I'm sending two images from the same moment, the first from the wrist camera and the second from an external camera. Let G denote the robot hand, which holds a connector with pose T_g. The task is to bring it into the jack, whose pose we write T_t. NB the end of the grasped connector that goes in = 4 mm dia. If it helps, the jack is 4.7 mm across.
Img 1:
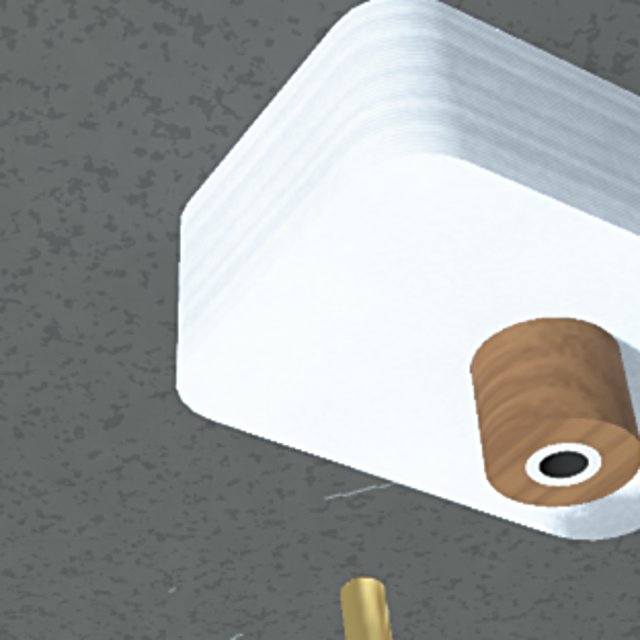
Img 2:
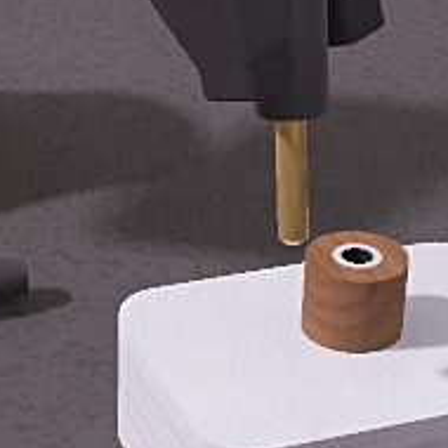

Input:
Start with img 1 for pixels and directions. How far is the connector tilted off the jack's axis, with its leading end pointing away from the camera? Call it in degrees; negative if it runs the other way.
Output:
7
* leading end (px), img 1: [361, 586]
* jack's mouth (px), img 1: [563, 464]
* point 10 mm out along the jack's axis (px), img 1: [581, 560]
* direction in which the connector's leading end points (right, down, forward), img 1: [-0.05, -0.61, 0.79]
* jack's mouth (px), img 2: [357, 256]
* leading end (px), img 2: [293, 240]
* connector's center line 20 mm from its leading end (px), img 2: [290, 94]
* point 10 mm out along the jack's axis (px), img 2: [362, 193]
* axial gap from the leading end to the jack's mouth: 11.3 mm
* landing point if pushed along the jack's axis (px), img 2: [288, 314]
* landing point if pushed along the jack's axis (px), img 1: [354, 478]
